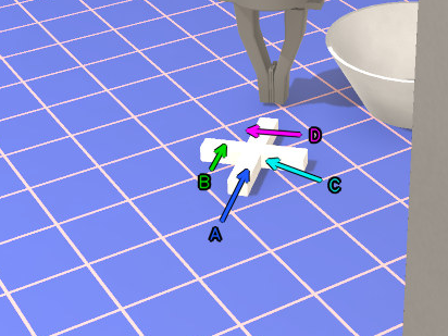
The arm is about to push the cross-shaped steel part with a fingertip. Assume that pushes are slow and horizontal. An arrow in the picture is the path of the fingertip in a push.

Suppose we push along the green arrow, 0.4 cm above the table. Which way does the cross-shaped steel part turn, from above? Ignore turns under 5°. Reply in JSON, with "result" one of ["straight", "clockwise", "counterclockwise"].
{"result": "clockwise"}
